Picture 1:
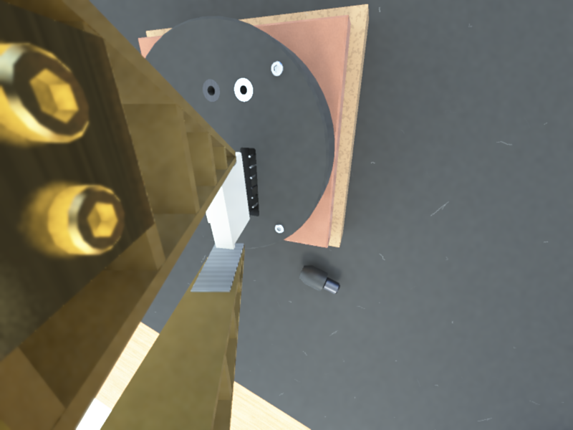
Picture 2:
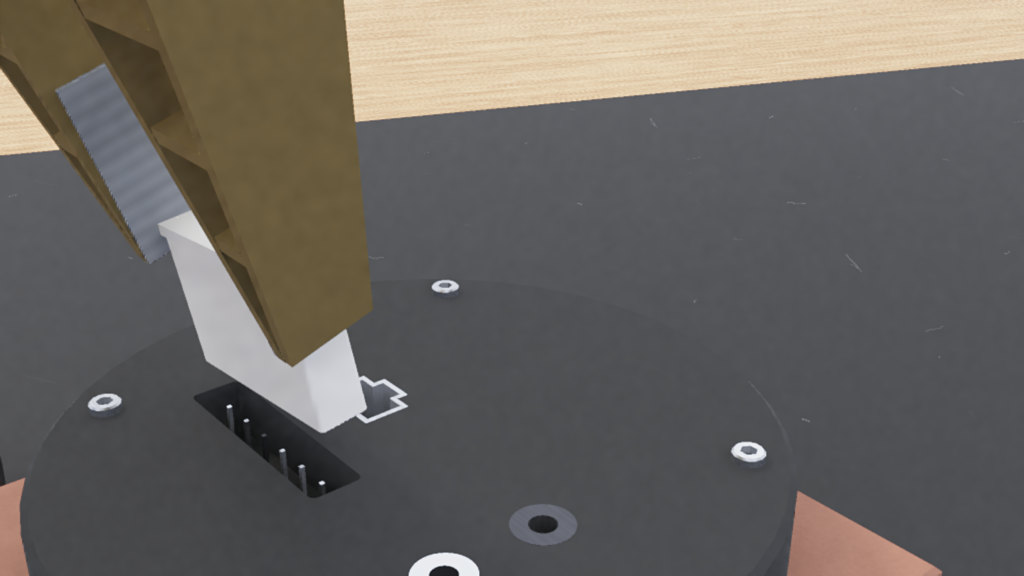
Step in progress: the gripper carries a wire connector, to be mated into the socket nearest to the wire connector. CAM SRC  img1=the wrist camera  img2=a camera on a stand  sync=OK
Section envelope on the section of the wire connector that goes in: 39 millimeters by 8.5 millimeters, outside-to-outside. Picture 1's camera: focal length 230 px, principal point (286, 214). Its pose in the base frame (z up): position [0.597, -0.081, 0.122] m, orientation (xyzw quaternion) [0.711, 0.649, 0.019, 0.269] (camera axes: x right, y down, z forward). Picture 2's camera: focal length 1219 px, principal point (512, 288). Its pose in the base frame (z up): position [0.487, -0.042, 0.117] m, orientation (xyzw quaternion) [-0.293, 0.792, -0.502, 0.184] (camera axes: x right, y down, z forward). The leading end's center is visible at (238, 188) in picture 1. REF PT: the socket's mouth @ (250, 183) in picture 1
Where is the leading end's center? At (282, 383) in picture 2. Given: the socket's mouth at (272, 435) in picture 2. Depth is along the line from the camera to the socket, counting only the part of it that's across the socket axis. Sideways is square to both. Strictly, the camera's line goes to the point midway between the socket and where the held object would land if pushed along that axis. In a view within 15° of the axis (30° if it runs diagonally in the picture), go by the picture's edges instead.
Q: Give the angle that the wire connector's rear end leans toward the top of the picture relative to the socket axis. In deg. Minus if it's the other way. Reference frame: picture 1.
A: -9

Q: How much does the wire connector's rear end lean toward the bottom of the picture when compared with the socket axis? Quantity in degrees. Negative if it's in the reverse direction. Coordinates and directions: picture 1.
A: 9

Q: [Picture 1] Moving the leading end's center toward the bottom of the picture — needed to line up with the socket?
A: Yes

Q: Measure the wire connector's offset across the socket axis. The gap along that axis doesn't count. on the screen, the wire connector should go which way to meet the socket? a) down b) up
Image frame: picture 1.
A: a

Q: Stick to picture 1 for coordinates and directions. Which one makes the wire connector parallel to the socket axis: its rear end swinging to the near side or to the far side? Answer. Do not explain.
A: Far side

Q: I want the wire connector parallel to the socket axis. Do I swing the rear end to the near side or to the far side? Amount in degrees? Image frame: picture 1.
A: Far side, 4°

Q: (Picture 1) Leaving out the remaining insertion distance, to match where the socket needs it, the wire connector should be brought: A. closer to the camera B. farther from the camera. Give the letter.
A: A

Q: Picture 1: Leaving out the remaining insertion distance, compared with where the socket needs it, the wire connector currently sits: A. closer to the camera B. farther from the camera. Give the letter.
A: B
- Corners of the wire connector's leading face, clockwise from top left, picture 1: (225, 151), (241, 152), (249, 219), (236, 218)
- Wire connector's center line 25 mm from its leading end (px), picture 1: (218, 211)
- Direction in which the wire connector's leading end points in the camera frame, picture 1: [0.18, -0.51, 0.84]
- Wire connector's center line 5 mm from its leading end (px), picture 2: (274, 357)
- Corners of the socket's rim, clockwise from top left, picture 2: (190, 396), (238, 379), (363, 477), (312, 500)
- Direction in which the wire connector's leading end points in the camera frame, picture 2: [0.17, 0.89, 0.43]
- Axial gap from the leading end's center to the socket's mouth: 8.6 mm
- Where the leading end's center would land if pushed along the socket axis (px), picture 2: (286, 429)
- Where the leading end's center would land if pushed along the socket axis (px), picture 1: (246, 183)

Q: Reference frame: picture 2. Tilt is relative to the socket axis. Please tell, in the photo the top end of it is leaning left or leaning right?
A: left

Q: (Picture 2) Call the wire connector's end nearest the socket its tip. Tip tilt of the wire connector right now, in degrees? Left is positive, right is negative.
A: -10°
